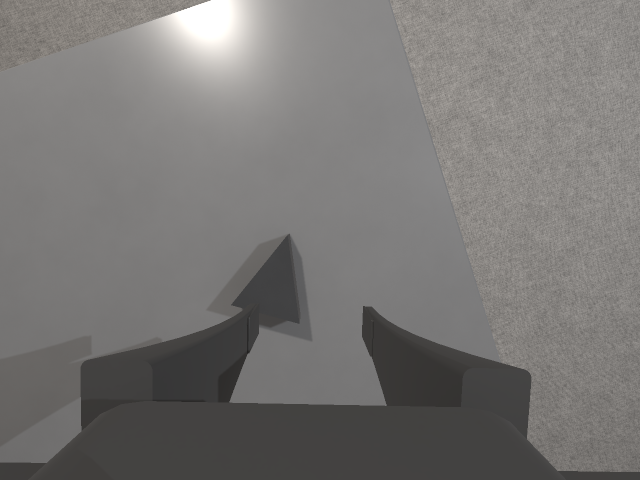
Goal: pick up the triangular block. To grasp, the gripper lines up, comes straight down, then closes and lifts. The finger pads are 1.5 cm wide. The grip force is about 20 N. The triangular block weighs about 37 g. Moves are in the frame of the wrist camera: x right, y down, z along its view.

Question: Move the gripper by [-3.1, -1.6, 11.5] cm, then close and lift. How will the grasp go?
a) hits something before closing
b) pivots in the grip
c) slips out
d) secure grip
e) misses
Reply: d

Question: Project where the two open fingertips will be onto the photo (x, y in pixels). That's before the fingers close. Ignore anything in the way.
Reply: [248, 265] and [306, 266]

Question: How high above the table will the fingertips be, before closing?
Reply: 0.7 cm
